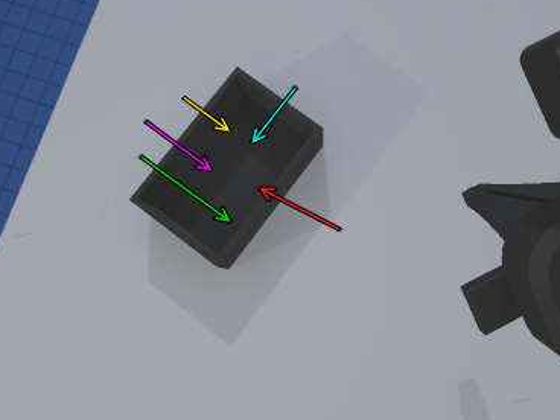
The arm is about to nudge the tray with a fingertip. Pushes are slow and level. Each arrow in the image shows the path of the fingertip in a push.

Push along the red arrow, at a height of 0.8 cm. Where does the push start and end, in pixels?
From (339, 229) to (261, 188)

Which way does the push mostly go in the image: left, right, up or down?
left

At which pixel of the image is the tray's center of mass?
(233, 172)

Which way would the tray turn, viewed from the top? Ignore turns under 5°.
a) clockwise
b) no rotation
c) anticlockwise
b
